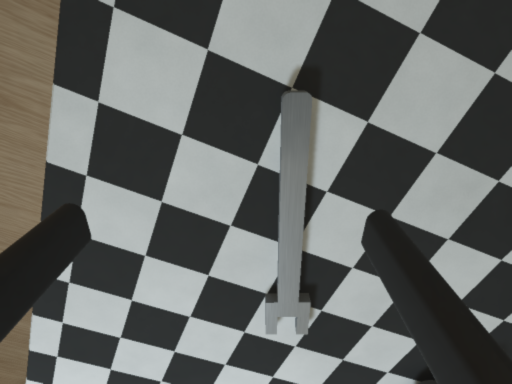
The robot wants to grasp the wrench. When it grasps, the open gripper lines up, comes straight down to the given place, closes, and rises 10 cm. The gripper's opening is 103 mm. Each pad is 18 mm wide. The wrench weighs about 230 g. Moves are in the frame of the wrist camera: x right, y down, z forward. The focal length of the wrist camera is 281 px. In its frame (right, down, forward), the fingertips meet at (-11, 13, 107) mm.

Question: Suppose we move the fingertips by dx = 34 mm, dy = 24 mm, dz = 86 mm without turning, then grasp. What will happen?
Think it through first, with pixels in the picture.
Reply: Open fingertips: (213, 244) and (363, 247)
Their height above the table: 4 mm
Way in: clear.
The fingers overlap it by 5 mm from their tips.
Width at the pads: 15 mm
Once gripped, the pads press on it head-on.
Weight: about 230 g
Center of mass: (289, 246), 0 mm horizontally from the middle of where it's gripped
The pads can hold that.
Answer: It's held firmly, and lifts cleanly.

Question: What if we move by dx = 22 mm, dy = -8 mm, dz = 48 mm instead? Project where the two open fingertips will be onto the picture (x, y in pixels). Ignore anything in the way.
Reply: (182, 198) and (368, 202)

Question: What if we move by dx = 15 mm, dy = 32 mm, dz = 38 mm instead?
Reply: (163, 275) and (362, 279)

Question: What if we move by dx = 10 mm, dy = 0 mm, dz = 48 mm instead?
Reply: (161, 212) and (347, 216)

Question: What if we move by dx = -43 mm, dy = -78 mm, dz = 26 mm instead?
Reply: (32, 51) and (250, 56)

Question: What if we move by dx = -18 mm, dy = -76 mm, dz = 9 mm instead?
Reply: (58, 35) and (309, 41)

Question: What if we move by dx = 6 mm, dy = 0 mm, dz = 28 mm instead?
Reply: (138, 216) and (352, 220)

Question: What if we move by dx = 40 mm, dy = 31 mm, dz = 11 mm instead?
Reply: (202, 294) and (447, 299)
